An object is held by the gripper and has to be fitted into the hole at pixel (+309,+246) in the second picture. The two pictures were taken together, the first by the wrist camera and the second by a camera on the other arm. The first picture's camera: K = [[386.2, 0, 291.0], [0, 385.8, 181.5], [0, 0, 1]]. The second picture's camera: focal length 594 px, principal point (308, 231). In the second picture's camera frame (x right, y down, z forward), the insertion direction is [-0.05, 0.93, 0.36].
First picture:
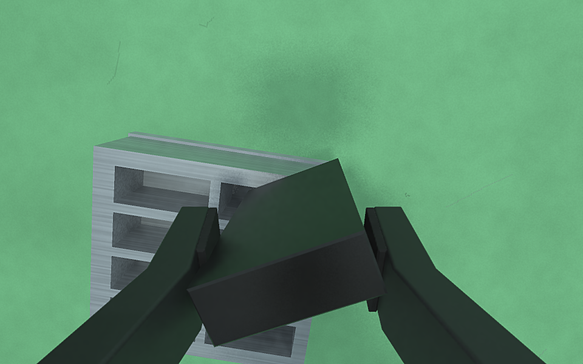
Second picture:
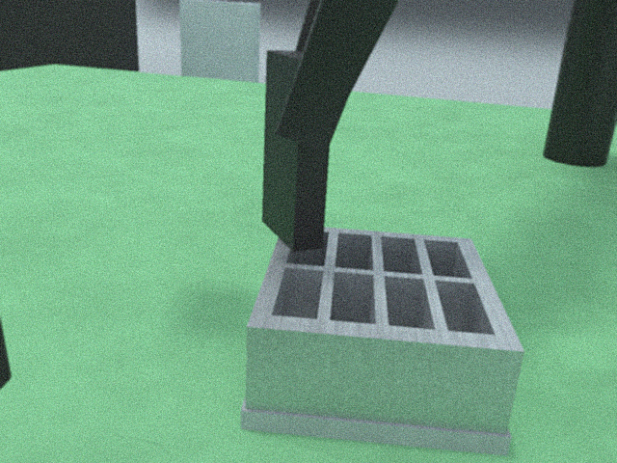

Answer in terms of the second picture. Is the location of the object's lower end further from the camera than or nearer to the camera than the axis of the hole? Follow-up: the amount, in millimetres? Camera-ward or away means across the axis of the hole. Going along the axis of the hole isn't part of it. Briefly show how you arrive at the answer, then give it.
The second picture: leading end at (290, 234), hole at (309, 246)
The first picture: leading end at (298, 190), hole at (266, 208)
Let g be the gap along the axis, d the offset away from the second picture's camera, and s the offset to the right in the second picture
s ≈ -8.7 mm
In the second picture it looks 5.0 mm out along the axis: 0.92 g + 0.38 d + 0.01 s = 5.0
In the first picture it looks 9.7 mm across the axis (right is positive): 0.96 d + 0.29 s = 9.7
Solving: g = 0.3 mm, d = 12.7 mm
Answer: Further, 12.7 mm
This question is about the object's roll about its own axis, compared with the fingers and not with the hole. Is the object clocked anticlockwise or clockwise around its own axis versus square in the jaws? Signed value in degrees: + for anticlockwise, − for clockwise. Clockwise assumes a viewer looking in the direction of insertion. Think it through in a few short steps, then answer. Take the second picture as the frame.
Across its leading end, its midline runs from (277, 236) to (304, 233)
Square in the fingers, that would run from (276, 234) to (305, 235)
So it's rolled about 21° anticlockwise
Answer: 21
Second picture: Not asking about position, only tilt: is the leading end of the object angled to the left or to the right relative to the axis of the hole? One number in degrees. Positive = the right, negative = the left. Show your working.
Leading end at (290, 234)
50 mm back along its center line: (295, 129)
If it were straight, that would be at (295, 129)
The difference has a component of 0.0 px to the left
At about 2.27 px/mm, that's 0.0 / 2.27 = 0.0 mm
Its rear end leans asin(0.0 / 50) = 0° that way
Answer: 0
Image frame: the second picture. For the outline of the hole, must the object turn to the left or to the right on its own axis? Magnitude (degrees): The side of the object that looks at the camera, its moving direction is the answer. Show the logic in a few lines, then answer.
Across its leading end, its midline runs from (277, 236) to (304, 233)
Matched to the hole, that would run from (276, 233) to (305, 236)
So it's rolled about 29° to the right
Answer: Left, 29°
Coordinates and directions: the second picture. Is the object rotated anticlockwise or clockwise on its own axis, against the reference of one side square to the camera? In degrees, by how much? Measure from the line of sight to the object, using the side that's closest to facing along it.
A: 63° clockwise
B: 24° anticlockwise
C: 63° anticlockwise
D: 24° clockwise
B
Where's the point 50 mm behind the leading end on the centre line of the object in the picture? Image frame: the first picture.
(293, 235)
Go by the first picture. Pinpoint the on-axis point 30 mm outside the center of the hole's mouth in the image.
(256, 234)
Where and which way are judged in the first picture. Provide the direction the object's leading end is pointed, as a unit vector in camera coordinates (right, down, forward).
[0.05, -0.23, 0.97]
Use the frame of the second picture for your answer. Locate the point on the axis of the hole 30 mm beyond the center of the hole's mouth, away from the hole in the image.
(312, 182)
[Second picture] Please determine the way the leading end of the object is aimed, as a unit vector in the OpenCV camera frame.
[-0.05, 0.93, 0.36]
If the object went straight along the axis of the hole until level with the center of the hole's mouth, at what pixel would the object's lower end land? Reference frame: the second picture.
(290, 235)
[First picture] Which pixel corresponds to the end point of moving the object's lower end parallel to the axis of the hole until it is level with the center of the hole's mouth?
(298, 190)
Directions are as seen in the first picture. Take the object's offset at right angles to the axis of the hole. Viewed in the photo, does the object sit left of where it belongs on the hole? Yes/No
No
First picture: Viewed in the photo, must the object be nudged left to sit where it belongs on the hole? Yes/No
Yes
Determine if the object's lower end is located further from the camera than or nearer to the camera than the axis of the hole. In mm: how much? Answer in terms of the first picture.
Nearer, 10.9 mm
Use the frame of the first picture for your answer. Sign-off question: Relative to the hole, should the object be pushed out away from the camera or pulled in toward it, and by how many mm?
Out away from the camera, 10.9 mm
